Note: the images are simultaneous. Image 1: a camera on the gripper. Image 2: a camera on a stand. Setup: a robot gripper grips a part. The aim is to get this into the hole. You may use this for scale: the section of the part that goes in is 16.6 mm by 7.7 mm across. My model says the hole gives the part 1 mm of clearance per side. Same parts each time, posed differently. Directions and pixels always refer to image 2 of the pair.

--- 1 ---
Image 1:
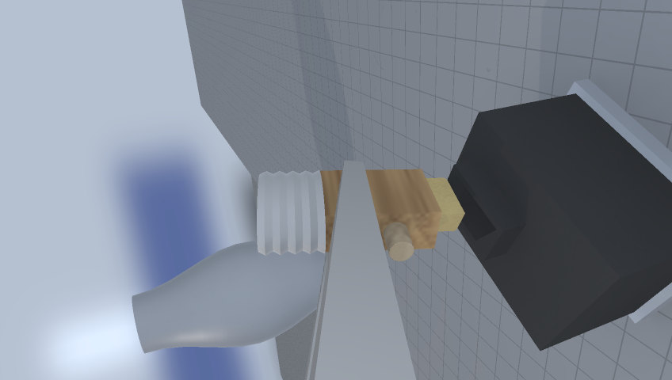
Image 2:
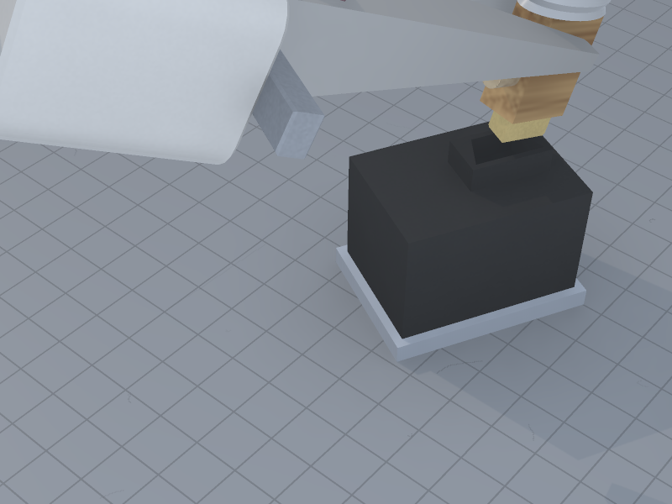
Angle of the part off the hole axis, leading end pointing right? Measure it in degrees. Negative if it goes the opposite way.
-13
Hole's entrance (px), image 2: (501, 144)

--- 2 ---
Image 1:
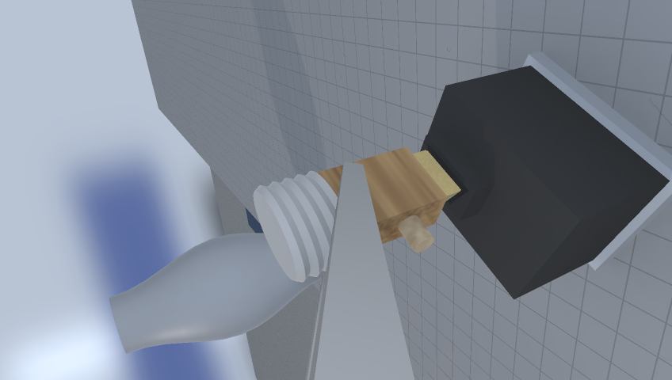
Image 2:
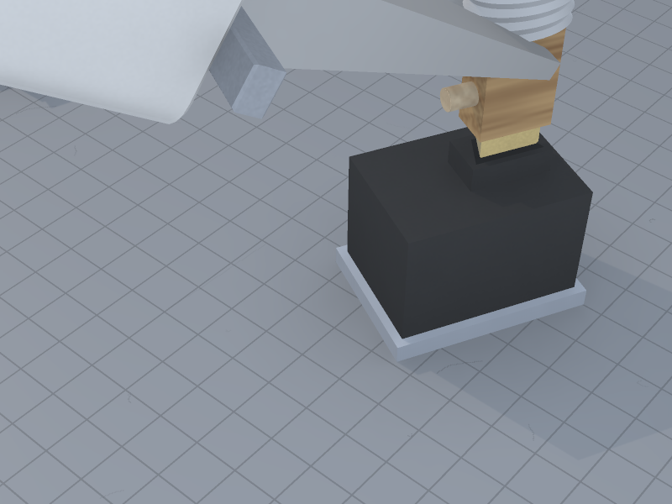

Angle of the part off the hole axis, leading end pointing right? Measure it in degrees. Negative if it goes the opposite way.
0
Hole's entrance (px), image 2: (501, 144)

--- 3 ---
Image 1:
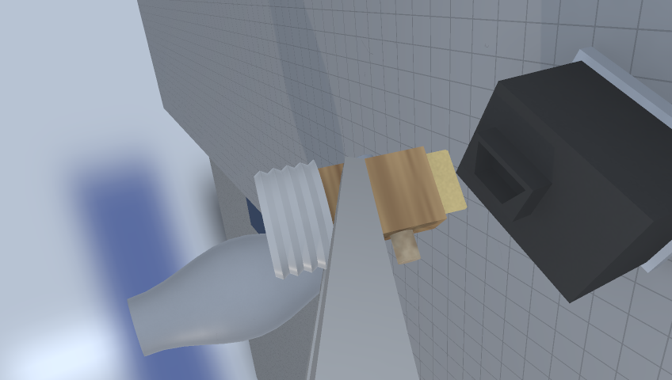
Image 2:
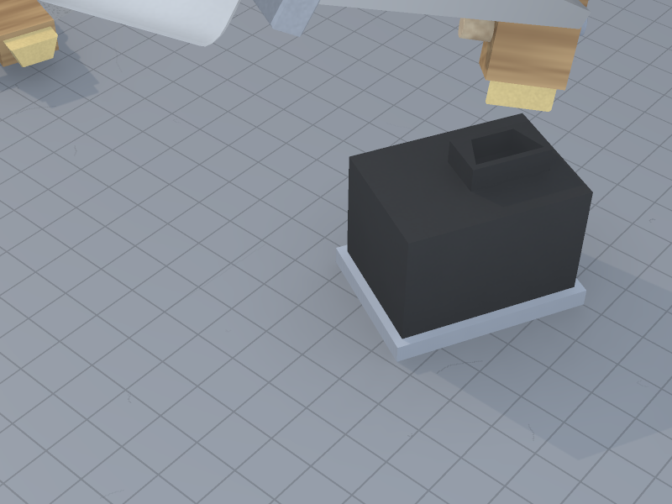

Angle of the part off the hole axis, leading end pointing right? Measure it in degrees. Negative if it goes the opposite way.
-6
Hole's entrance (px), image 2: (501, 144)

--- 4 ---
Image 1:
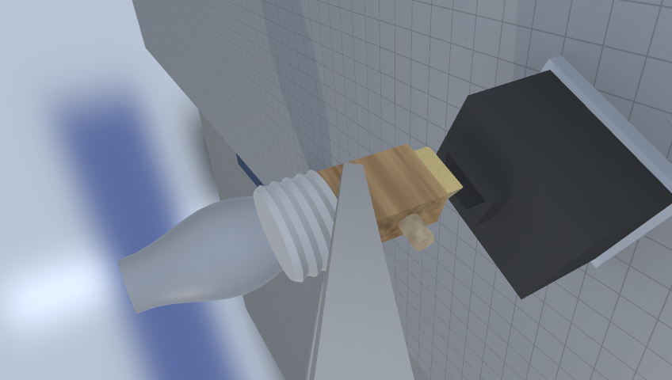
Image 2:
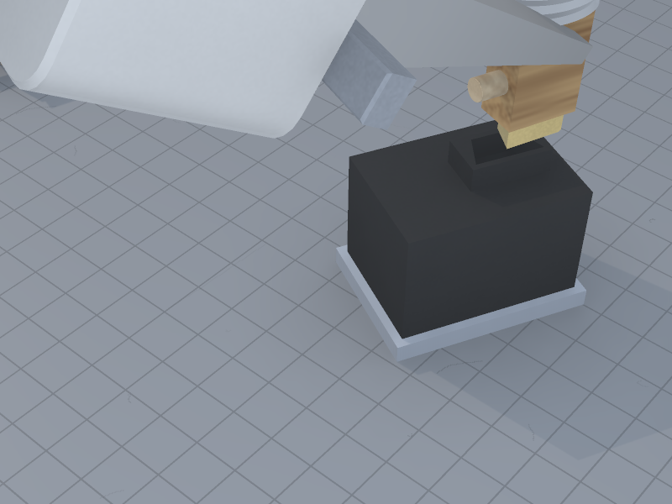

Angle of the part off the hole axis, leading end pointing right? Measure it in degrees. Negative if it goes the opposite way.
-1
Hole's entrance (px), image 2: (501, 144)

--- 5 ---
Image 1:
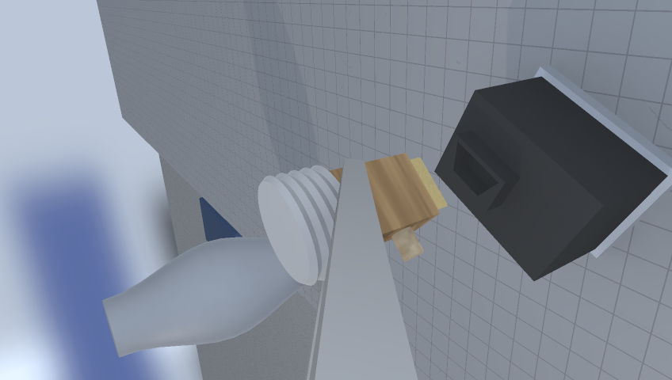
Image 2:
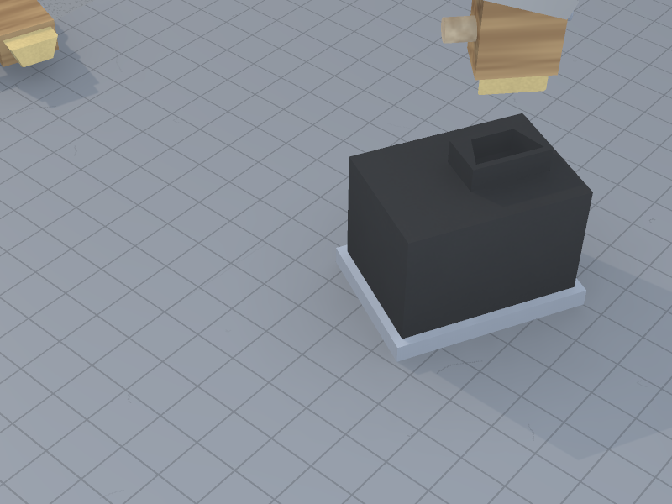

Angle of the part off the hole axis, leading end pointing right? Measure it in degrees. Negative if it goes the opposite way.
-1
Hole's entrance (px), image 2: (501, 144)
